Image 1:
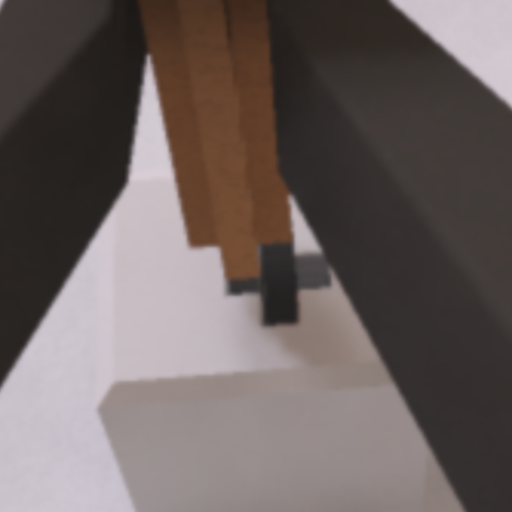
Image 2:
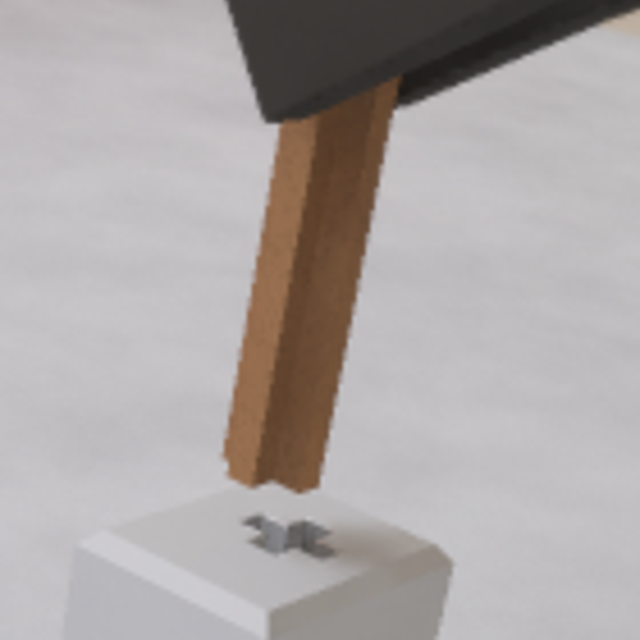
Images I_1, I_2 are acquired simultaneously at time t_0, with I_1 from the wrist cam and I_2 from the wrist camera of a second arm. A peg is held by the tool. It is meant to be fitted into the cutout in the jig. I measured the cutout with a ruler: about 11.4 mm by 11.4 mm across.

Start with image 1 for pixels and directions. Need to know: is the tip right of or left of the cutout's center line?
left

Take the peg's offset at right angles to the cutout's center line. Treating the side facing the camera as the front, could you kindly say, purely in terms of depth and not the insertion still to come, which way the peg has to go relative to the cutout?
Toward the front

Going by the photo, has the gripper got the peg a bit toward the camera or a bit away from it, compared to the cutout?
A bit away from the camera, 2.2 mm.

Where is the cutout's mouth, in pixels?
[278, 273]

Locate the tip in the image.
[240, 229]

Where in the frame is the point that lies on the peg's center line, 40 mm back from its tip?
[212, 38]

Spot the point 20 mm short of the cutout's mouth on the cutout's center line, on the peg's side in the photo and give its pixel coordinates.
[269, 193]

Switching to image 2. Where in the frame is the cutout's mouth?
[291, 536]

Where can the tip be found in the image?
[270, 473]

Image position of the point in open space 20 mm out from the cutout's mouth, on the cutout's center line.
[323, 369]

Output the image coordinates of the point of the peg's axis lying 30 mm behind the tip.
[319, 208]

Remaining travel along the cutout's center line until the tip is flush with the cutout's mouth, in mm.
7.7 mm

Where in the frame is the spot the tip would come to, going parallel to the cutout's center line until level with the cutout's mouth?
[258, 536]

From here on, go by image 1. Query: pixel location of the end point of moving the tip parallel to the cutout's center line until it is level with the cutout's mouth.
[244, 258]

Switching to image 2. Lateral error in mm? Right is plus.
-3.6 mm

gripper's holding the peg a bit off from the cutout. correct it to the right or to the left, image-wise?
to the right
